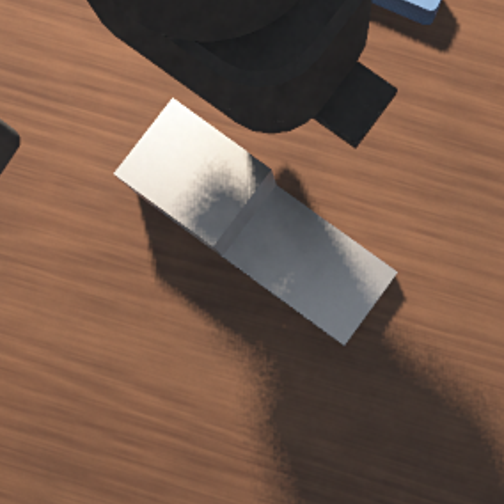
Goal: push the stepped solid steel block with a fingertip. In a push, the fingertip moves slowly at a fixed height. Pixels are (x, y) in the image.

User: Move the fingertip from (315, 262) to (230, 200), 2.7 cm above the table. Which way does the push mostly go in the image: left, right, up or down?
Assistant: left

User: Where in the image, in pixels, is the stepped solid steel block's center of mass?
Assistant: (230, 204)

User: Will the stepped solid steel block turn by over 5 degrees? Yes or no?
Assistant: No
